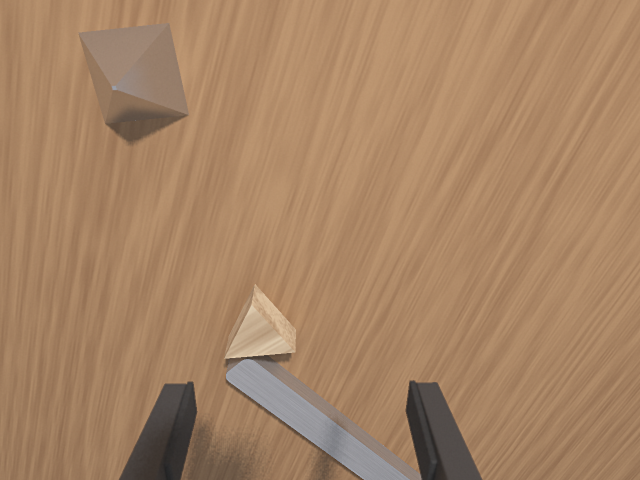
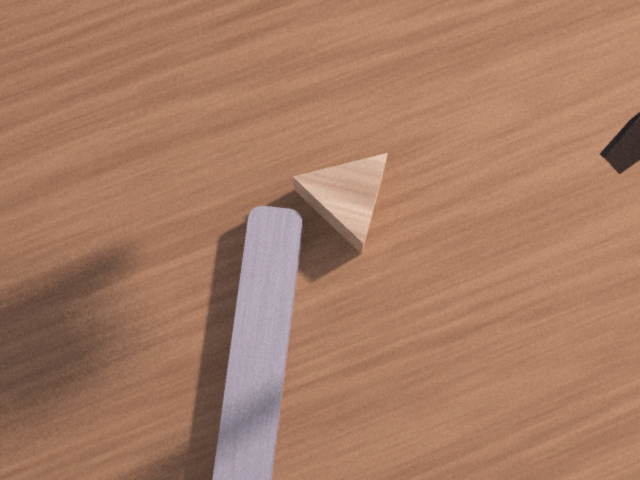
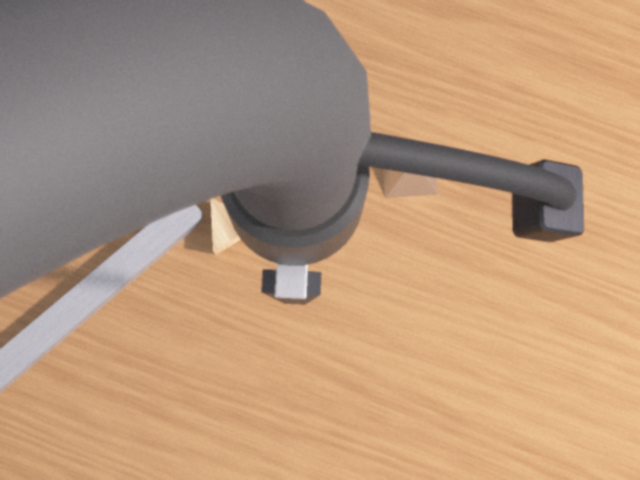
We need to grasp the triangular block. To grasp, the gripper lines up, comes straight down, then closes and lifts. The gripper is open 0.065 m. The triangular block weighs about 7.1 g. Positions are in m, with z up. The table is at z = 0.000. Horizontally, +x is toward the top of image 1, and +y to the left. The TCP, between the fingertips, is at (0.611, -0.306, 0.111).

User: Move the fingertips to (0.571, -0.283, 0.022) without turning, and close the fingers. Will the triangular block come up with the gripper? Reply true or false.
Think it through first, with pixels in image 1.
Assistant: Open fingertips: (193, 324) and (323, 324)
Their height above the table: 0.022 m
Way in: clear.
Between the pads: nothing. They close 0.002 m short of it.
Answer: false
